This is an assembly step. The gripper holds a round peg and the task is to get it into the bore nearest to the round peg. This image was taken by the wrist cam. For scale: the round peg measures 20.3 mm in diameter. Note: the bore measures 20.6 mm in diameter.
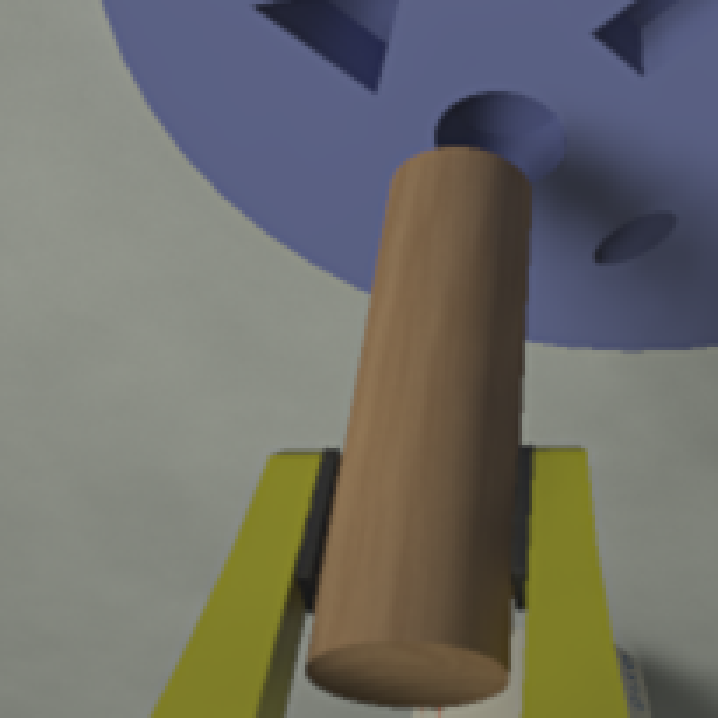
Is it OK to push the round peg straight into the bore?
No. Tilt the round peg's rear end 5.3 deg toward the camera, pivoting on its leading end. Move the round peg 4.8 mm right and 2.8 mm away from the camera. Then guide it straight in.
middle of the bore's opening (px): (500, 140)
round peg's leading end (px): (461, 193)
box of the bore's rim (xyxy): [434, 91, 566, 187]
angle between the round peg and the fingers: 9.5 deg
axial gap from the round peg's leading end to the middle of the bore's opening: 14.1 mm
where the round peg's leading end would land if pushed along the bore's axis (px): (470, 124)
